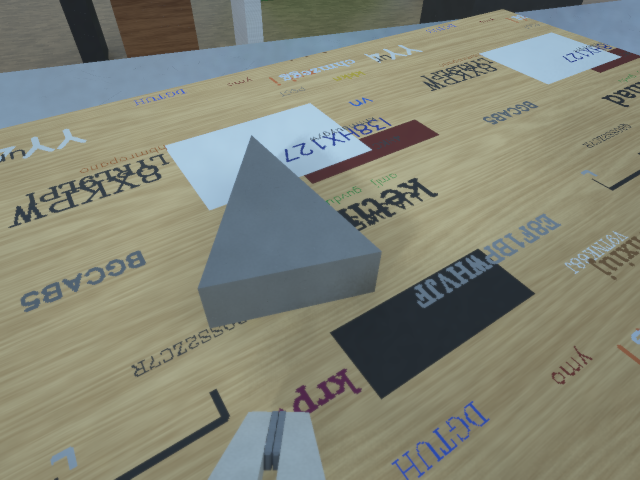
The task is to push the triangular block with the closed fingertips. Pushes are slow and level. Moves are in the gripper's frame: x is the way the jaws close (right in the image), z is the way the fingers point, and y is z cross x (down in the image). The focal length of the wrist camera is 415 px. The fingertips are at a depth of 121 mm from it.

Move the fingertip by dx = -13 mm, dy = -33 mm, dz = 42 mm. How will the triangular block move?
It slides, and turns clockwise by about 15° (seen from above).

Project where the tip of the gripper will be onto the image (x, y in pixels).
(256, 277)

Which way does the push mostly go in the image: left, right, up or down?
up

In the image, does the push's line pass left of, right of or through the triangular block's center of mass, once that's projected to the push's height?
Left of it

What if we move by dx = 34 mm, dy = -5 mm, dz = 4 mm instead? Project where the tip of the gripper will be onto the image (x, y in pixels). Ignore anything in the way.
(393, 396)

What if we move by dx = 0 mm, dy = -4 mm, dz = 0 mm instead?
(279, 405)

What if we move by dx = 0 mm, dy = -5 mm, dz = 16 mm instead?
(283, 377)
